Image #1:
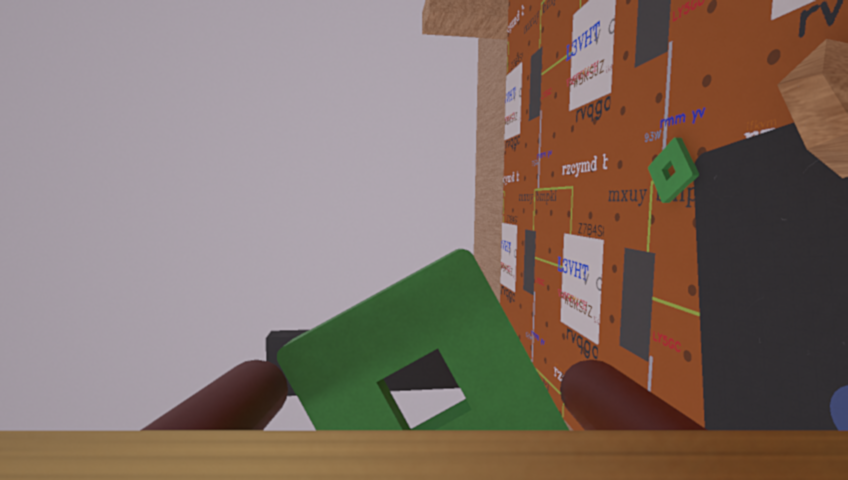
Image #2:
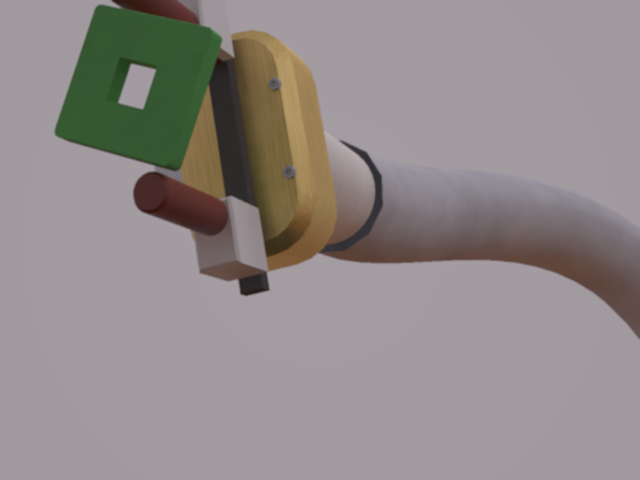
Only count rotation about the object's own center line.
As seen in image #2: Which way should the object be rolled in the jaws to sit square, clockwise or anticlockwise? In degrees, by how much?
anticlockwise, 29°
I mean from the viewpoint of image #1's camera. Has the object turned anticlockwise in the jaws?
yes
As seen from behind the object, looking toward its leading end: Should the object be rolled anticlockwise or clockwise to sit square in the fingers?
clockwise
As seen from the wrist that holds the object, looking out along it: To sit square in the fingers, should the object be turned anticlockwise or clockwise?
clockwise
